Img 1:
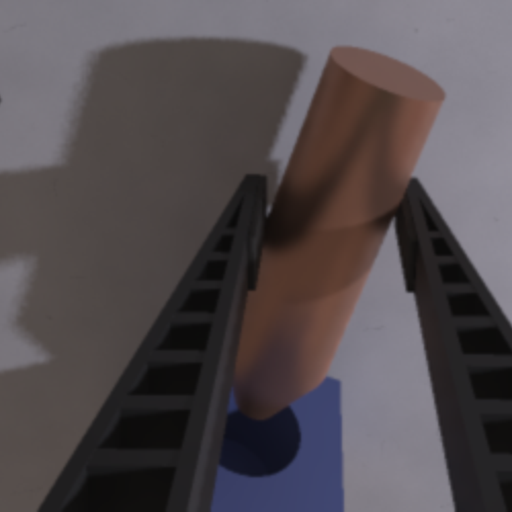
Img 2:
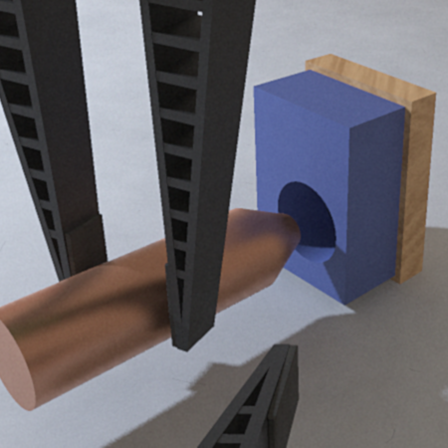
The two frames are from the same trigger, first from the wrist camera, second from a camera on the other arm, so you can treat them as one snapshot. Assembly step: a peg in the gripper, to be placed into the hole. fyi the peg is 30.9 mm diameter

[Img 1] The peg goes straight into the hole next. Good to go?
Yes. It's lined up and straight, so slide it straight in.
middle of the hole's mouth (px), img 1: [246, 423]
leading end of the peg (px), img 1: [255, 400]
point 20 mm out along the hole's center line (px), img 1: [268, 368]
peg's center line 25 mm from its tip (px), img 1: [283, 330]
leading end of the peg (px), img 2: [289, 229]
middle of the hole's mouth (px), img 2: [306, 222]
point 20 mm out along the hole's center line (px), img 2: [265, 241]
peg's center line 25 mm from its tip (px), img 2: [235, 254]
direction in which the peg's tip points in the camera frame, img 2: [0.65, -0.30, 0.69]
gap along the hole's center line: 8.6 mm
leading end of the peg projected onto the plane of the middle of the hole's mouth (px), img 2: [306, 221]
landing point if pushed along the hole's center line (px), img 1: [245, 424]
